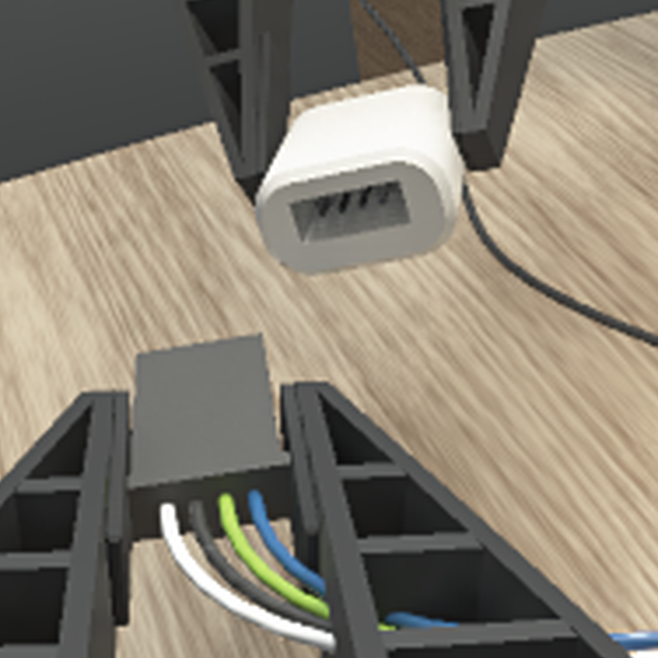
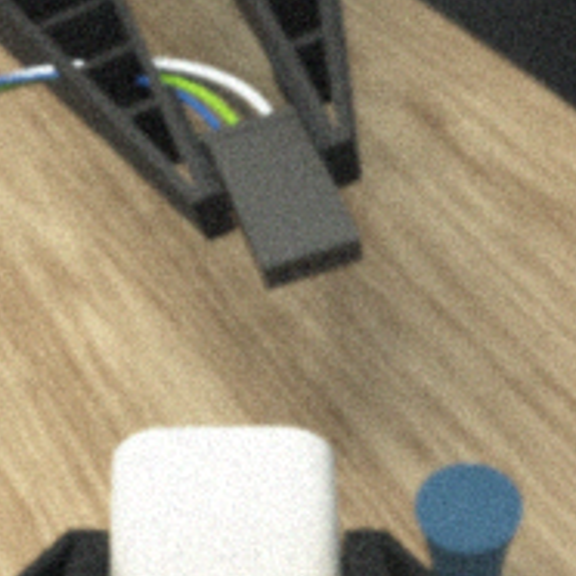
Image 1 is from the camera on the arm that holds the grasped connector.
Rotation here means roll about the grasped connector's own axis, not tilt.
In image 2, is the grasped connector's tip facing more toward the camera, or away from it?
Toward
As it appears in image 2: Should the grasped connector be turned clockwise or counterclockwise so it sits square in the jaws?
Counterclockwise
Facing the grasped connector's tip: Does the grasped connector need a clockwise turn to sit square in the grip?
No
